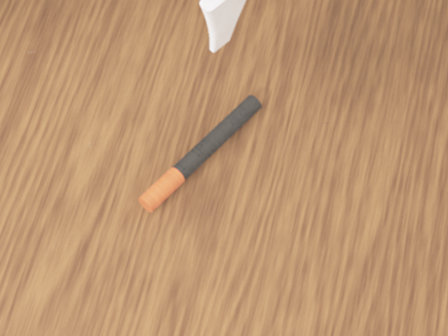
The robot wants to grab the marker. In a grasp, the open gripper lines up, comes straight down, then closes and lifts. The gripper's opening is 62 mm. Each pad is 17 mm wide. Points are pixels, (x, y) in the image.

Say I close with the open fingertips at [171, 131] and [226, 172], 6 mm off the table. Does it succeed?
Yes.
